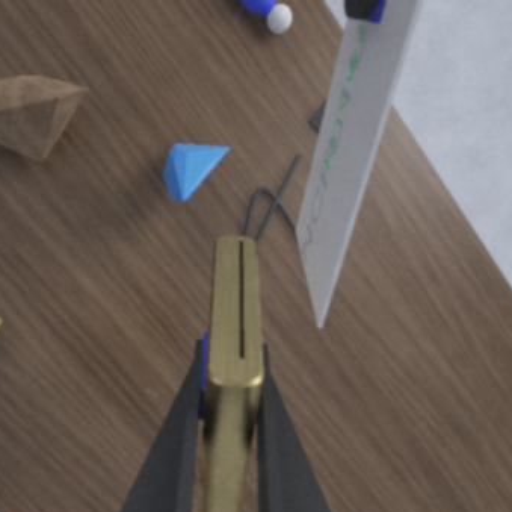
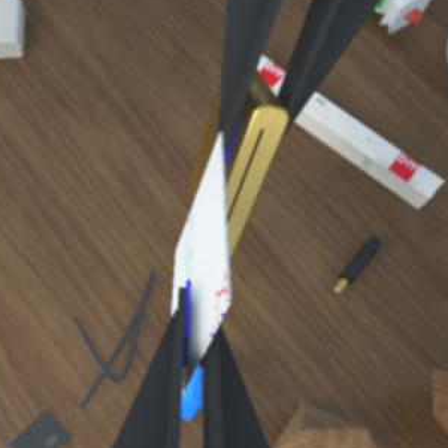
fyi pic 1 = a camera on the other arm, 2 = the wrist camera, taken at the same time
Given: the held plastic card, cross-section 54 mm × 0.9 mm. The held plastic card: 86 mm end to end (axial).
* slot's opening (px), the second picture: (236, 195)
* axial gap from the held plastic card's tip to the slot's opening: 6.5 mm
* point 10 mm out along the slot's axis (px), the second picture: (240, 207)
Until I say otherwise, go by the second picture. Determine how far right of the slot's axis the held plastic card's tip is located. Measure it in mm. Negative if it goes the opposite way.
-14.7
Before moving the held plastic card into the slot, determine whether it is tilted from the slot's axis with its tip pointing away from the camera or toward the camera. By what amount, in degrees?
3° toward
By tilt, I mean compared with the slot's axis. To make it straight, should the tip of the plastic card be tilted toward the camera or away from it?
The tip should be tilted 3° away from the camera.
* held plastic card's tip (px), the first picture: (306, 272)
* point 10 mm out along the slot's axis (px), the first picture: (244, 260)
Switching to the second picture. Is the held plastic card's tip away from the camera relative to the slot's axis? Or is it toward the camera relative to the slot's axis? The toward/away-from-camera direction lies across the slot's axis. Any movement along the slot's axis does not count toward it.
toward
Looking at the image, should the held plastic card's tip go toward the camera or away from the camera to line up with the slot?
away
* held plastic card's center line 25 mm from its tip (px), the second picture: (196, 235)
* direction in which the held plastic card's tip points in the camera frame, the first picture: [-0.10, 0.79, 0.61]
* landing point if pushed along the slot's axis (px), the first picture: (302, 292)
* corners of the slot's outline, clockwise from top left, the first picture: (239, 242), (243, 242), (244, 355), (239, 355)
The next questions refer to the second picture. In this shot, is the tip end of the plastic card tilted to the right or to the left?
It's tilted to the right.
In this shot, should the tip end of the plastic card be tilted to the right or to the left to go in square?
It should be tilted to the left.
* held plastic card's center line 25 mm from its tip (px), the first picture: (331, 178)
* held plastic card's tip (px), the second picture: (197, 196)
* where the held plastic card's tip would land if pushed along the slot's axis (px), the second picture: (195, 189)
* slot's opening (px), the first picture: (241, 291)
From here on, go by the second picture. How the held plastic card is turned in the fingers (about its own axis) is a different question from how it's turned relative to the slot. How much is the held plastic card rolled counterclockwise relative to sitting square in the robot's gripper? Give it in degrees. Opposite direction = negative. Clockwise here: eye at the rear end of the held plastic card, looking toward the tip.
-14
